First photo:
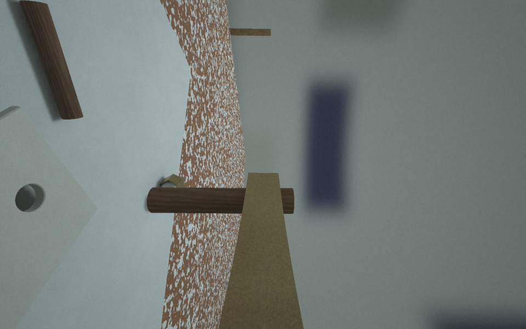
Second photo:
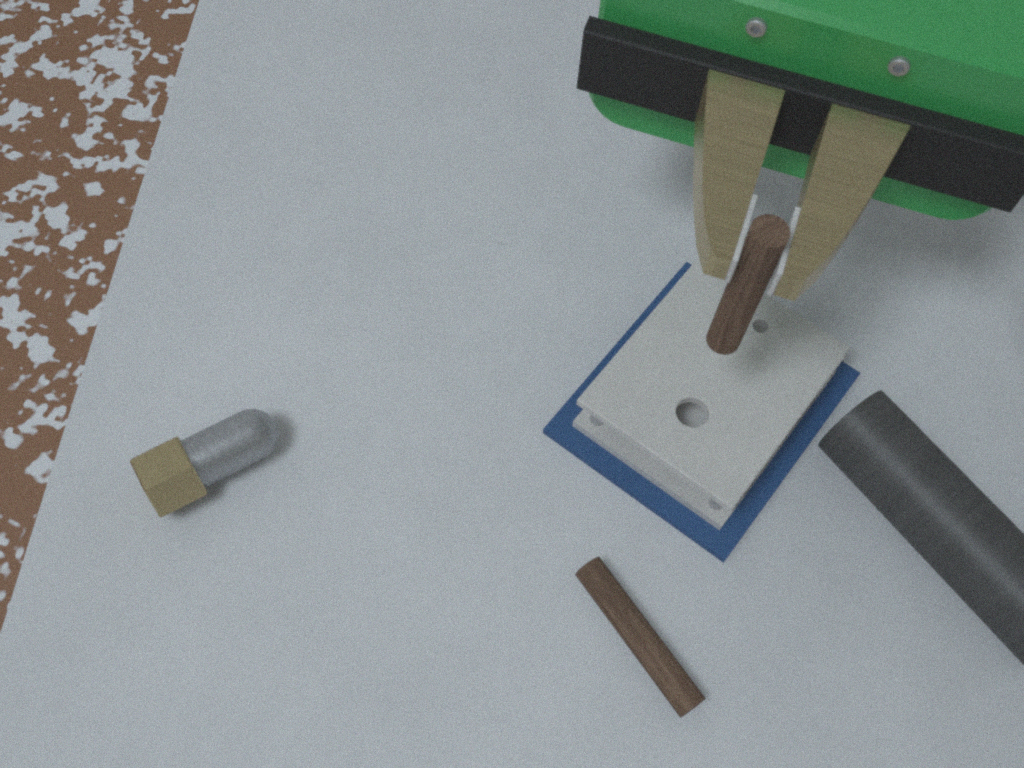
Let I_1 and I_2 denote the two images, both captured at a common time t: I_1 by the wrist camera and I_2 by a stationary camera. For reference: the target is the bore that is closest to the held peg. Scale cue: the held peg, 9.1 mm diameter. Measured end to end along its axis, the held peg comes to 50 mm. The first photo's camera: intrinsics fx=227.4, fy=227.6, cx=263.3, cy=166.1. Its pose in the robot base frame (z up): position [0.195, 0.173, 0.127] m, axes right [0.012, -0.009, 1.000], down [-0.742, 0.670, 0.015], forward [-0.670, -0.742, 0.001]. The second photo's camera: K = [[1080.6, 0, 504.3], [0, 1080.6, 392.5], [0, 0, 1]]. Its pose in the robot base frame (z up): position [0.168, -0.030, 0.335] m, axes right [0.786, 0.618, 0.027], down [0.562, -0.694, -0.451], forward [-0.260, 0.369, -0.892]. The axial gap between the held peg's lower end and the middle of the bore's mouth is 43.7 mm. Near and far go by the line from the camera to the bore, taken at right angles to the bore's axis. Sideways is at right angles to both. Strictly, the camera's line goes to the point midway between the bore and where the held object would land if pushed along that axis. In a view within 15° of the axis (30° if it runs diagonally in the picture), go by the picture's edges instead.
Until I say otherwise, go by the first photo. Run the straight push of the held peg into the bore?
Yes. It's lined up and straight, so push it straight in.

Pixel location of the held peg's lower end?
(153, 199)

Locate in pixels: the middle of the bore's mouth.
(31, 198)

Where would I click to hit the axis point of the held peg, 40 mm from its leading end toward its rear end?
(265, 200)

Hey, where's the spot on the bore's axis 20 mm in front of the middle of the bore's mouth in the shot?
(87, 198)

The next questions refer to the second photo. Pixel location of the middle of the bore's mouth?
(692, 411)

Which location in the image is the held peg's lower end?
(722, 339)

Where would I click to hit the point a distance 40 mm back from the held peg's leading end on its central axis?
(759, 255)

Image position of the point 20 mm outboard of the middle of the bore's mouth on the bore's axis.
(705, 381)

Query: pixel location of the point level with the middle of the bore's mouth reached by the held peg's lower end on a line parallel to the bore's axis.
(692, 411)

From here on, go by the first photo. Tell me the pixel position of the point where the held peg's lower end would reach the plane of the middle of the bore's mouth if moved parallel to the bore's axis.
(30, 198)
